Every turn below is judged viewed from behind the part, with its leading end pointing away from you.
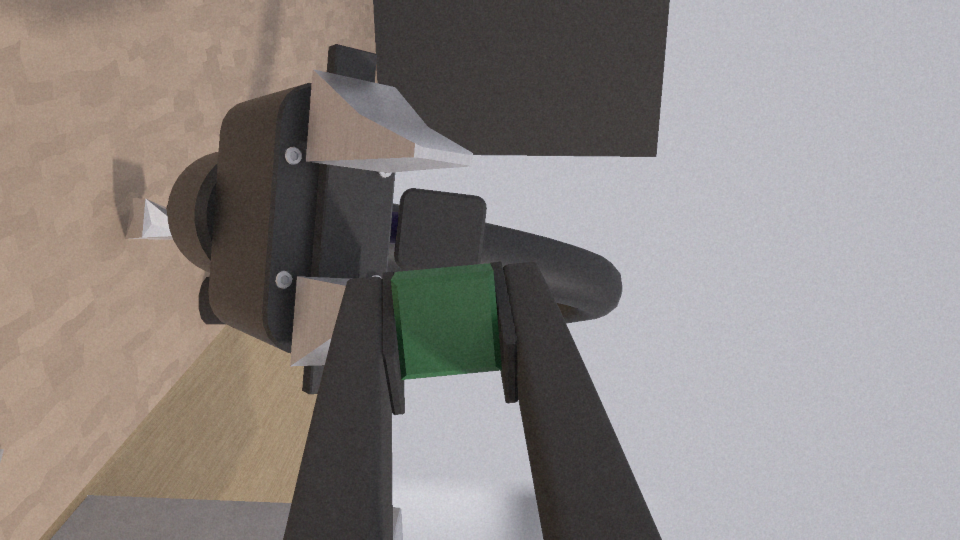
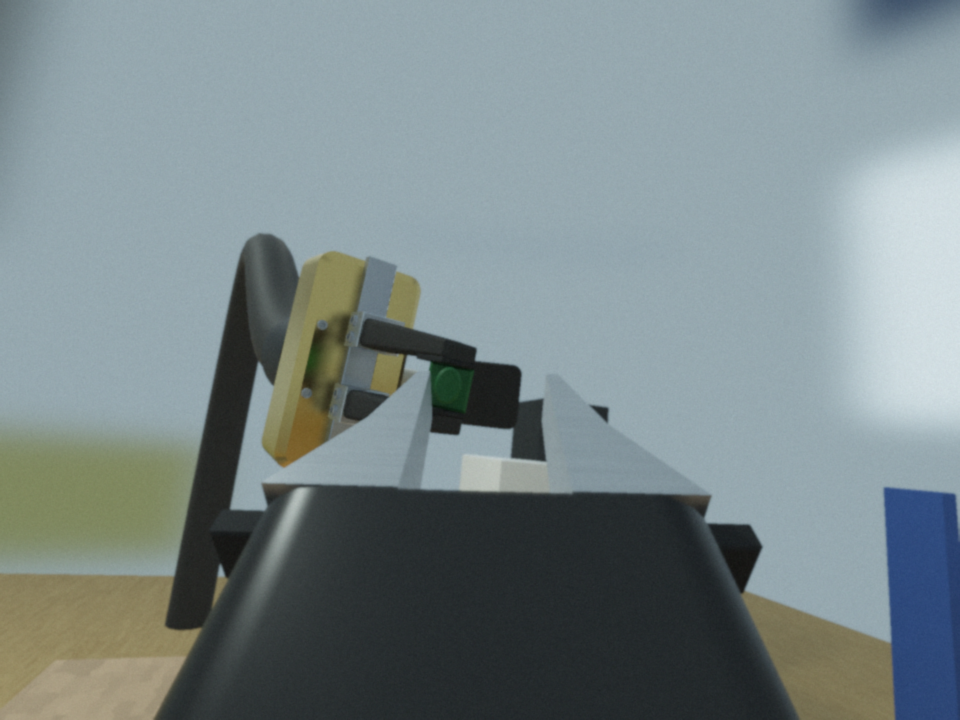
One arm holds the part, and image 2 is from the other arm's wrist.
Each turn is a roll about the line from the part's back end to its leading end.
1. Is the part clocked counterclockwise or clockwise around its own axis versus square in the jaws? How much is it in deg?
0.1 degrees counterclockwise
